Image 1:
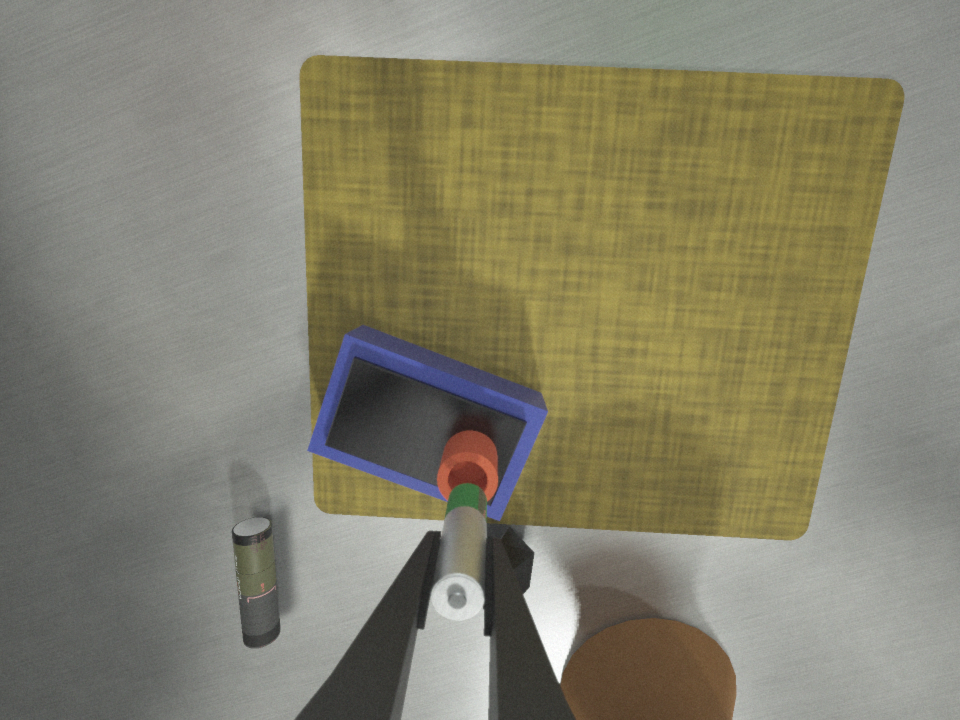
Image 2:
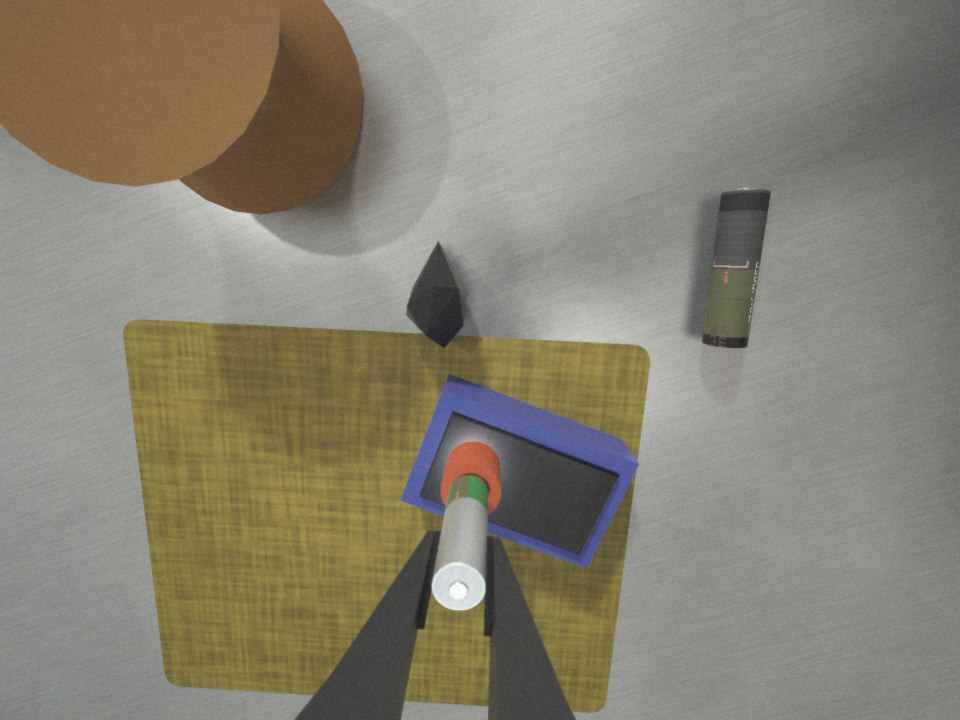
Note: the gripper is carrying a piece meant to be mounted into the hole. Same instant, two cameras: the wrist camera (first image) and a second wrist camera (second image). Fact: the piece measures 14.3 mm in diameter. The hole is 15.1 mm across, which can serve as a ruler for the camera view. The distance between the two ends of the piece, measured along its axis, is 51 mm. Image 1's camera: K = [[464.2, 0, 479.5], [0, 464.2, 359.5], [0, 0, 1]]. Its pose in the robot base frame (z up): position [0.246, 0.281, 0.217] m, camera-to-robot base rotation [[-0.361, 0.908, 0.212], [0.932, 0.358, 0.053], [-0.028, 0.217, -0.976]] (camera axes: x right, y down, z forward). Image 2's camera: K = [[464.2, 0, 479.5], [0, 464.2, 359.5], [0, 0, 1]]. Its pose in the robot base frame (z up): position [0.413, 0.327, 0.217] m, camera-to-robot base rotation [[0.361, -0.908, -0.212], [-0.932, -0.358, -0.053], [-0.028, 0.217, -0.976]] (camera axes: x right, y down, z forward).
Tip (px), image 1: [467, 500]
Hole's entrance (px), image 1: [467, 480]
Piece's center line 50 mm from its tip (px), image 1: [457, 598]
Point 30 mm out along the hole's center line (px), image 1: [462, 524]
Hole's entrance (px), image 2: [470, 492]
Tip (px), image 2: [468, 492]
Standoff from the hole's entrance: 7.9 mm
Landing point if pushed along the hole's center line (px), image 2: [469, 482]
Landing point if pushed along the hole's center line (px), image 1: [468, 490]
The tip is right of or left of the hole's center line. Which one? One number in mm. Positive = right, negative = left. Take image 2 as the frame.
-0.9
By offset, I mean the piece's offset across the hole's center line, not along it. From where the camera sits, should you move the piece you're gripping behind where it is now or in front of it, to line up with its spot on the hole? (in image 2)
Behind
